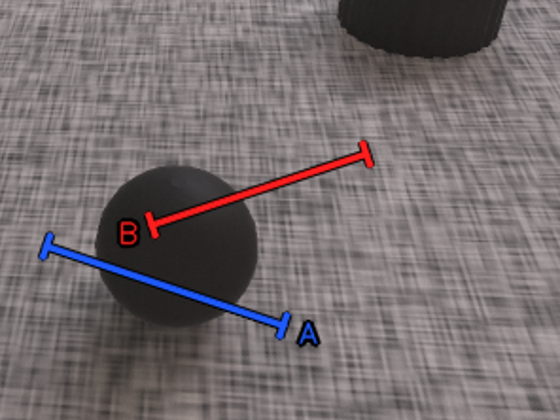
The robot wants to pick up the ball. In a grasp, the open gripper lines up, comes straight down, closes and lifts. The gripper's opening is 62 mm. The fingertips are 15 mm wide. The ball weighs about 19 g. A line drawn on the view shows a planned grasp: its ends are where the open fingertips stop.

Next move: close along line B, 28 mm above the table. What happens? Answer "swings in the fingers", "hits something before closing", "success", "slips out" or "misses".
hits something before closing
